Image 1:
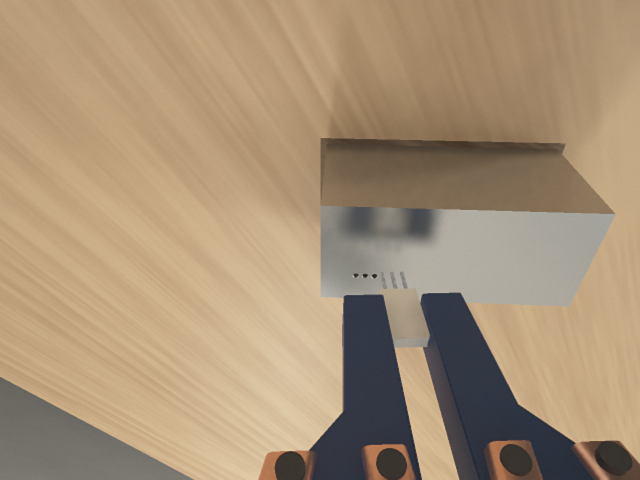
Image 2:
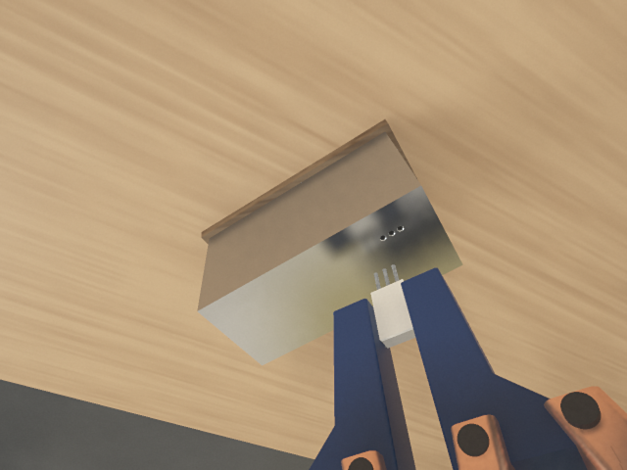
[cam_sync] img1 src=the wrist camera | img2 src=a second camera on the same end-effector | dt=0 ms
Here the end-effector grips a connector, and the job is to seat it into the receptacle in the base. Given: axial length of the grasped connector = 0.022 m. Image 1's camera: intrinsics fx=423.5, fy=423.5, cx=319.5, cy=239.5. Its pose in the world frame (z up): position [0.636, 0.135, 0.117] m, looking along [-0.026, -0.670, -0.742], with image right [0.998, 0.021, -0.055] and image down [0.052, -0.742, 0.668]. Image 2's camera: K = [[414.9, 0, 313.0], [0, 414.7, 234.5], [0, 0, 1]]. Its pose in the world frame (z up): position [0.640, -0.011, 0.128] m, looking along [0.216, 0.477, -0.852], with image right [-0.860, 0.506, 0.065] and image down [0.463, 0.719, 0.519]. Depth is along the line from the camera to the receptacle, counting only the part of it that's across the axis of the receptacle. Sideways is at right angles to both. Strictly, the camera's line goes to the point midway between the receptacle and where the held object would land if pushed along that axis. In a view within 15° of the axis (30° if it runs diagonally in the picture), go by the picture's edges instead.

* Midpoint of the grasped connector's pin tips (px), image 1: (391, 273)
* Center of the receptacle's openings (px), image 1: (365, 276)
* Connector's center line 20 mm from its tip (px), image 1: (407, 335)
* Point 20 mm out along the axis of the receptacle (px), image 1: (367, 333)
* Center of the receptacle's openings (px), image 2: (391, 233)
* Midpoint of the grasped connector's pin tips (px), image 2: (384, 269)
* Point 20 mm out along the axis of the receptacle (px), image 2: (415, 285)
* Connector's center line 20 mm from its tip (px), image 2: (399, 330)
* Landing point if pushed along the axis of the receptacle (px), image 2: (380, 258)
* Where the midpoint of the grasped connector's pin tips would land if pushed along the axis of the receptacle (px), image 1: (390, 260)
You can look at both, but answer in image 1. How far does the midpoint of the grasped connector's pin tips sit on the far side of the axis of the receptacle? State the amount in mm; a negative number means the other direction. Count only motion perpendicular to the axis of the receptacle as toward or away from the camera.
-4.7
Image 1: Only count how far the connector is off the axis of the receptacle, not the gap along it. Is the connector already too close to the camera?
Yes
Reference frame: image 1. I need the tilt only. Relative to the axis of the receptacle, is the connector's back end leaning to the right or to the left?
Right
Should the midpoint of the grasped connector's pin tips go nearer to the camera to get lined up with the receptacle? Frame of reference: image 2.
Yes
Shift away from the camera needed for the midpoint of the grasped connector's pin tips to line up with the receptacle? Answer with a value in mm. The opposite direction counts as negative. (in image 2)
-6.5
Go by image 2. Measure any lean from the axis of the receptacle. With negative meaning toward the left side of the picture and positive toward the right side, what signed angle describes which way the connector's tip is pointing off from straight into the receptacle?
+5.0°
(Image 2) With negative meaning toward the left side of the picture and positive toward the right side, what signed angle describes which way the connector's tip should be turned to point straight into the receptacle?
-5.0°
